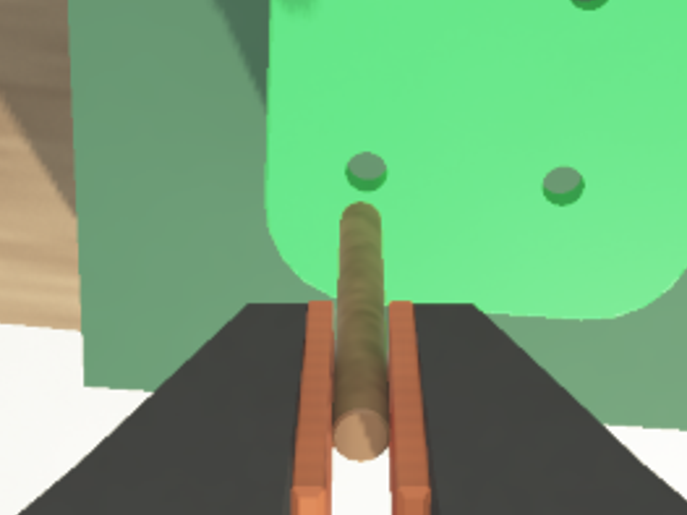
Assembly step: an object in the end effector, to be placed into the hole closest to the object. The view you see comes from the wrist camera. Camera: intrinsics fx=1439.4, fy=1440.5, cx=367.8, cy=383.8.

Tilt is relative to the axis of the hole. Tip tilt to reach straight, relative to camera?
5.1° toward the camera.

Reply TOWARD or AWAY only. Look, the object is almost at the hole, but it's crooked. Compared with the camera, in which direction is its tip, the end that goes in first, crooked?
AWAY

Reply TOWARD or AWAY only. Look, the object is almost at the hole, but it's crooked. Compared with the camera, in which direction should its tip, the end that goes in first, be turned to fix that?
TOWARD

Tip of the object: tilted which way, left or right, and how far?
2.1° to the left

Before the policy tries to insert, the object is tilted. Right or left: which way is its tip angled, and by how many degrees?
Left, 2.1 degrees
